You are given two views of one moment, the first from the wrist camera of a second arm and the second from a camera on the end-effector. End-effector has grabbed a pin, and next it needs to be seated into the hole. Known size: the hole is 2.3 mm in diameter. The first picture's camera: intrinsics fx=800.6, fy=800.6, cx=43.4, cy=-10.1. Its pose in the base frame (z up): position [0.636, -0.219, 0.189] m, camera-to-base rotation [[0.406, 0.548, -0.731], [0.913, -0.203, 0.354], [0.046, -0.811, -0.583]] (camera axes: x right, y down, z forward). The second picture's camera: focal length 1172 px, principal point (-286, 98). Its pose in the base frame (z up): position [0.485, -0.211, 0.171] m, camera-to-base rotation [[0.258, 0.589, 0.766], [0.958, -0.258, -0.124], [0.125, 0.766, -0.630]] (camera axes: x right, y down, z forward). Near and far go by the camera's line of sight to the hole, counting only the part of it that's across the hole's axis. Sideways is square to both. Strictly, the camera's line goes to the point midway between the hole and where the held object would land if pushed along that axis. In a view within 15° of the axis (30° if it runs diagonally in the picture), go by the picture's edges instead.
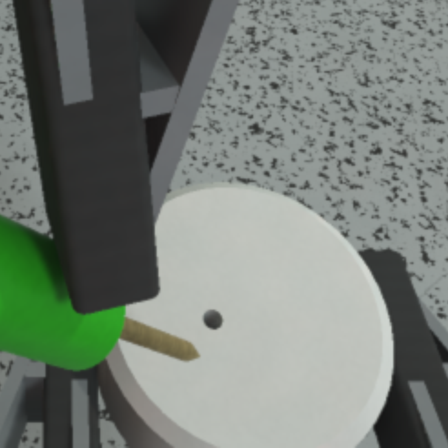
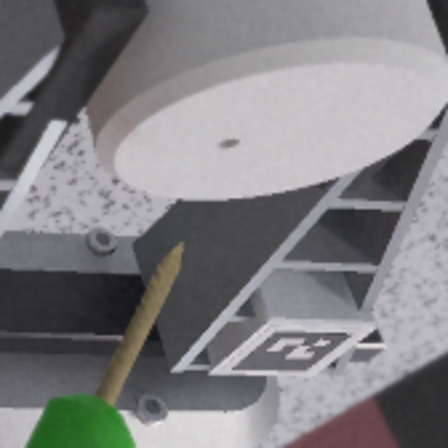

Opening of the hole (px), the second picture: (228, 143)
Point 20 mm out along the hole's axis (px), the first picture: (241, 244)
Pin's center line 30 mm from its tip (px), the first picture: (29, 293)
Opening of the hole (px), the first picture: (212, 319)
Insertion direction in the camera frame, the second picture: [-0.03, -0.88, 0.48]
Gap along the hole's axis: 8 mm
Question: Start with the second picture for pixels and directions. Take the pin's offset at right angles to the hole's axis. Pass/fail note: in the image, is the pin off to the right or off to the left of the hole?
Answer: Off to the left
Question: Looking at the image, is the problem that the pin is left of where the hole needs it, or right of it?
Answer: It's left of it.
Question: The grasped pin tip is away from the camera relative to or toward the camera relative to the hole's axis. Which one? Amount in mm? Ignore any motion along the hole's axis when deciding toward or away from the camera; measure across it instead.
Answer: Away, 4 mm
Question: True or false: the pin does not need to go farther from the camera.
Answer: True
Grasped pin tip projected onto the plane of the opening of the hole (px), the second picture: (164, 170)
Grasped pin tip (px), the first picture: (199, 356)
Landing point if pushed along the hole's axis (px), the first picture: (189, 381)
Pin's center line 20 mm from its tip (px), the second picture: (102, 401)
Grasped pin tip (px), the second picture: (181, 242)
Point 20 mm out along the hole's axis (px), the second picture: (278, 329)
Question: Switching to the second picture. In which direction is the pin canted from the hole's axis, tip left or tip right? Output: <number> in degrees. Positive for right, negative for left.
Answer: +32
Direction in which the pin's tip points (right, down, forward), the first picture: [0.58, 0.47, 0.67]
